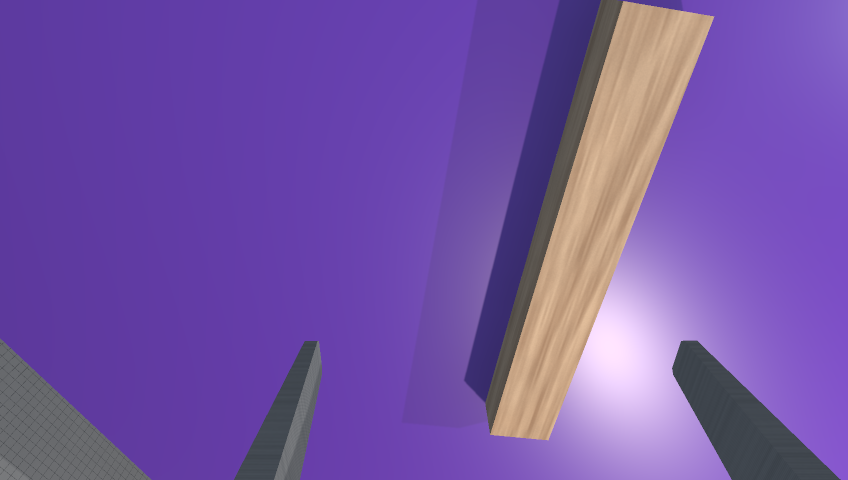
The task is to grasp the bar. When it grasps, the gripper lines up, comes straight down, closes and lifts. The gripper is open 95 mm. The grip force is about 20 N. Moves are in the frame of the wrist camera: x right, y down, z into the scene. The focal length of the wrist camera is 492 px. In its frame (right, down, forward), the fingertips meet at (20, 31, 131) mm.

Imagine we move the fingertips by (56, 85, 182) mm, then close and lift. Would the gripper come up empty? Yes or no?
Yes
